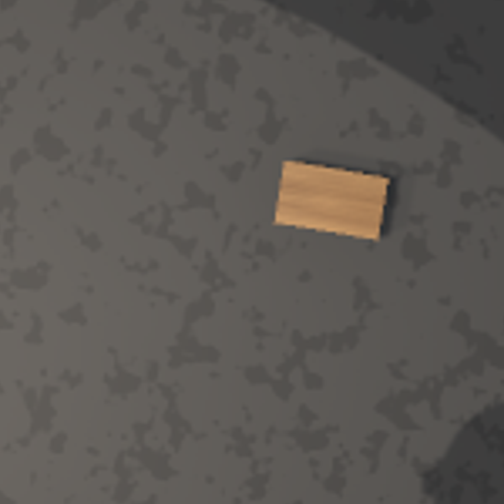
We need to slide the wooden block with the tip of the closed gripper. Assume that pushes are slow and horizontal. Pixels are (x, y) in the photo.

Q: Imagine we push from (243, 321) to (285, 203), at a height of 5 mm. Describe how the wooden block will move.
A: It slides, and turns clockwise by about 25° (seen from above).

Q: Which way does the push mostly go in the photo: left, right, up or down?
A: up
